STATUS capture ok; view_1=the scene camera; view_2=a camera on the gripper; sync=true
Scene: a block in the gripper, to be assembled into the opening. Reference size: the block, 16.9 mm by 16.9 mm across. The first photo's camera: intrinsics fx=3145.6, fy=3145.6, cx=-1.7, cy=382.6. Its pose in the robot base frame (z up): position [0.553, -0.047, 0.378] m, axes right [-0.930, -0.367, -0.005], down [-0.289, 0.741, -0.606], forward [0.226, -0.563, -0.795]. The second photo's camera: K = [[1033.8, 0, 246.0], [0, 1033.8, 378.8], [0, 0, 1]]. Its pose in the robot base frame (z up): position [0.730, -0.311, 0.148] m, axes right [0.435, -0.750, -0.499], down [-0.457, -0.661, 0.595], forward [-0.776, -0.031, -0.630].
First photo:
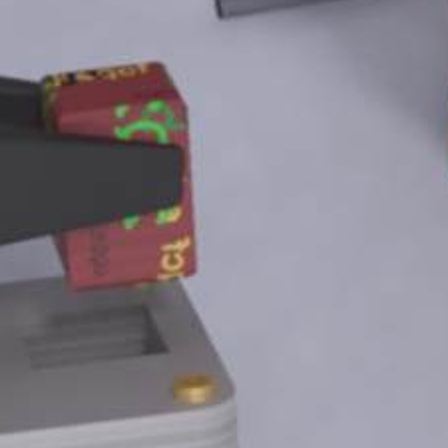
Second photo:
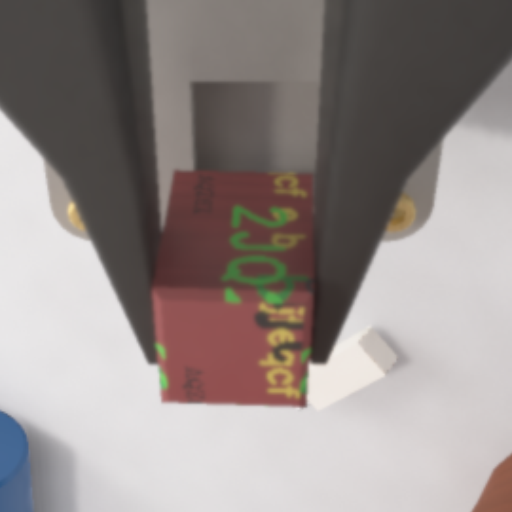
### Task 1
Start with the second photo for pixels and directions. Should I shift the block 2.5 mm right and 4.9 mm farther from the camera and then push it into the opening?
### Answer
No. That move goes the wrong way. Swing the block's back end 3° right, pivoting on its leading end. Shift the block 2.5 mm right and 4.9 mm closer to the camera. Then push it straight in.
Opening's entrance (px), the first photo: (90, 335)
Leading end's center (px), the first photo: (124, 262)
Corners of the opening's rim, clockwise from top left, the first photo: (14, 319), (146, 303), (169, 352), (32, 369)
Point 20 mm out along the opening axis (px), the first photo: (80, 197)
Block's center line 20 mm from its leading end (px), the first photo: (114, 122)
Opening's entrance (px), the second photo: (262, 146)
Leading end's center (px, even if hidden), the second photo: (243, 225)
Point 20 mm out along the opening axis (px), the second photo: (264, 235)
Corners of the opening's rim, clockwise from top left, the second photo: (189, 81), (336, 81), (328, 205), (194, 205)
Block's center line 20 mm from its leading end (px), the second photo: (235, 326)
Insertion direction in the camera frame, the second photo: [0.00, -0.69, 0.73]
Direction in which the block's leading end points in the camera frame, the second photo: [0.05, -0.68, 0.73]
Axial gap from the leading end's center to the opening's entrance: 11.0 mm
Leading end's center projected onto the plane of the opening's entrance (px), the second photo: (244, 178)
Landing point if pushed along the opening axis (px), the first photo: (129, 338)
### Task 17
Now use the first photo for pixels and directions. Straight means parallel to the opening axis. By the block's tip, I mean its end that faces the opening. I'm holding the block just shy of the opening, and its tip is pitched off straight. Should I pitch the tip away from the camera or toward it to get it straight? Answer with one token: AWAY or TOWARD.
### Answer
TOWARD
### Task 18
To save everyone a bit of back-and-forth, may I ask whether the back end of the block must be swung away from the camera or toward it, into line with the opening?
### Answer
Away
